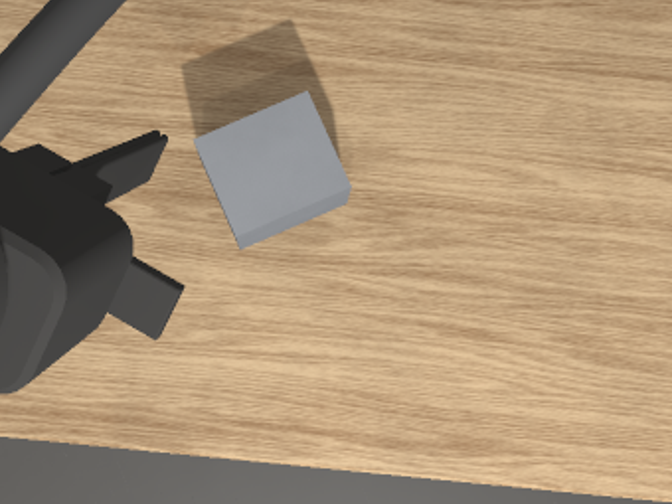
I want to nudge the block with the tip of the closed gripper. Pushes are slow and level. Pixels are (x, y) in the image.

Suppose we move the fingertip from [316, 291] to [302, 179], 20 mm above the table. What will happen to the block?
It slides, and turns counterclockwise by about 30° (seen from above).
